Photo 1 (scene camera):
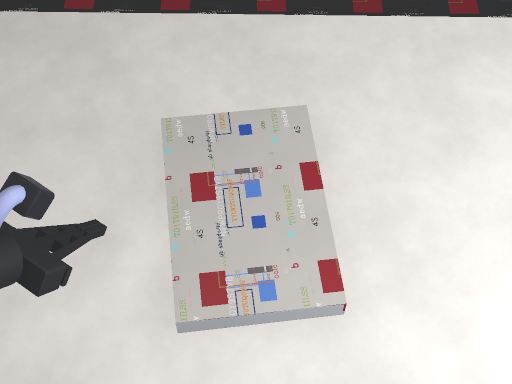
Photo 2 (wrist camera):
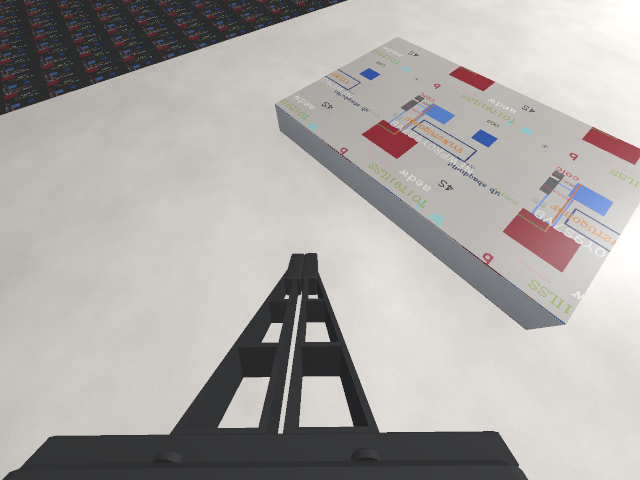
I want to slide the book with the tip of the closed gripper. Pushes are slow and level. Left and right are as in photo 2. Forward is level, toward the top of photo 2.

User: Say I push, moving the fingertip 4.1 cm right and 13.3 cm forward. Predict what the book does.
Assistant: It slides, and turns clockwise by about 25° (seen from above).

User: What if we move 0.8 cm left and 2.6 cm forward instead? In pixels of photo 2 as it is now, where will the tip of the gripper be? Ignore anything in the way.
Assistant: (293, 222)
